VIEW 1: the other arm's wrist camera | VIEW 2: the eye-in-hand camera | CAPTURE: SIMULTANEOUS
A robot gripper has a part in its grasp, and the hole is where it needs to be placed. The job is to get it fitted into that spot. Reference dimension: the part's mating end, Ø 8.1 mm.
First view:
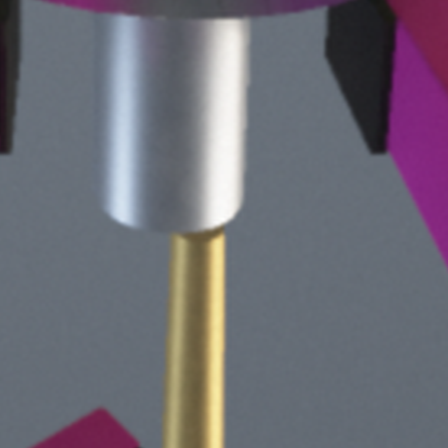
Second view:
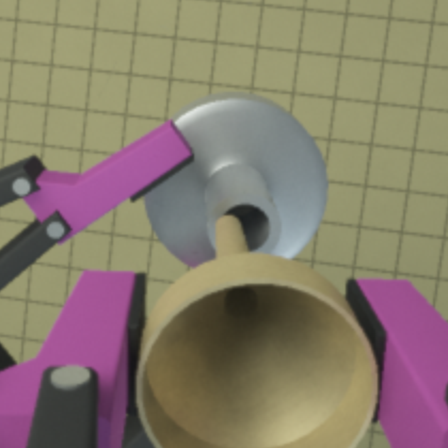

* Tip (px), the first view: (197, 225)
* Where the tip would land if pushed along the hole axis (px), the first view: (198, 201)
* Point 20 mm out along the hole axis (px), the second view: (251, 256)

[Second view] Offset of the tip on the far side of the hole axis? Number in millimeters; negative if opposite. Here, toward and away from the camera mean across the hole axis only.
-2

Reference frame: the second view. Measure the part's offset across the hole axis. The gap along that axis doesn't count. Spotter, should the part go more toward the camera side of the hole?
No

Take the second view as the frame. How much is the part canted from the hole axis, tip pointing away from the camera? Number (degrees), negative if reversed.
0
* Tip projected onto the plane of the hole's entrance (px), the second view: (227, 223)
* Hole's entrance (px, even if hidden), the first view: (167, 187)
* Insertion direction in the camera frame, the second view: [0.00, -0.25, 0.97]

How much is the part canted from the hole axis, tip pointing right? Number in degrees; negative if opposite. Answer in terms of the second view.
0
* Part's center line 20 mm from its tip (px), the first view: (193, 365)
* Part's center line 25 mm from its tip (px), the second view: (234, 264)
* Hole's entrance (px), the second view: (244, 228)
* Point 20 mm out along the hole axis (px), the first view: (164, 326)

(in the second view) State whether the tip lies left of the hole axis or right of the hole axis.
Left
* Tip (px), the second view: (228, 227)

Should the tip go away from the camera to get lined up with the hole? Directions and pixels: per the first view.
Yes

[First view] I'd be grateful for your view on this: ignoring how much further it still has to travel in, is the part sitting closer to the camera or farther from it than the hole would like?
closer
